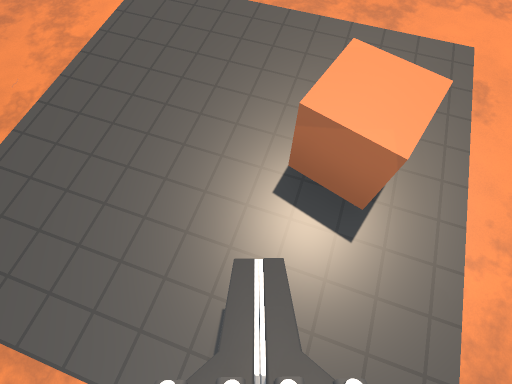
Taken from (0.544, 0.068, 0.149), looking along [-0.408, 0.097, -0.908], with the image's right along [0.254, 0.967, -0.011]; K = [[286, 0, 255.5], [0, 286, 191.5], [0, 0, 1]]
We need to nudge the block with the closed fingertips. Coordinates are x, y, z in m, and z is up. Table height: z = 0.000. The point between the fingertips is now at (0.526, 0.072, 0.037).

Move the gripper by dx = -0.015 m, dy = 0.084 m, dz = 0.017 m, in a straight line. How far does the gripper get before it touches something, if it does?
All the way

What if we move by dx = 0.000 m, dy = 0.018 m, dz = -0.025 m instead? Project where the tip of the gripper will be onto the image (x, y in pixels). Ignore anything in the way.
(296, 269)
